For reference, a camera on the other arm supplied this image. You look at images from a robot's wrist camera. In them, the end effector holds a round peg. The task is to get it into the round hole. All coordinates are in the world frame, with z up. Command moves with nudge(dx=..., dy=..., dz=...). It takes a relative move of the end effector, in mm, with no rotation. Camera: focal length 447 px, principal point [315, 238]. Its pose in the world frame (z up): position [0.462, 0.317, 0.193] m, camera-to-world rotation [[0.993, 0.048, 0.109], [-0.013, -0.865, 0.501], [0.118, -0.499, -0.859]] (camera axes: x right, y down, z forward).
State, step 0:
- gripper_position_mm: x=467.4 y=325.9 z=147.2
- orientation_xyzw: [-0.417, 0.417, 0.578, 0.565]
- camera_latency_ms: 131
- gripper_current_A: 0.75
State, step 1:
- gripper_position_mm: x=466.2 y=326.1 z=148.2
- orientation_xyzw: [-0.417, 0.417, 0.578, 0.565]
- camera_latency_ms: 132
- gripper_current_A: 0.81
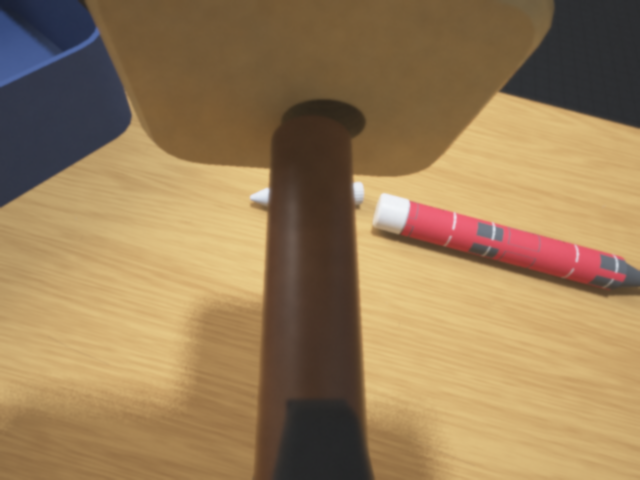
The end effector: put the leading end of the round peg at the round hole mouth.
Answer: nudge(dx=1.5, dy=0.9, dz=1.4)
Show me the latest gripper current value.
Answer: 0.81 A
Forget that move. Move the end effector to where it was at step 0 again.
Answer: nudge(dx=1.2, dy=-0.2, dz=-1.0)
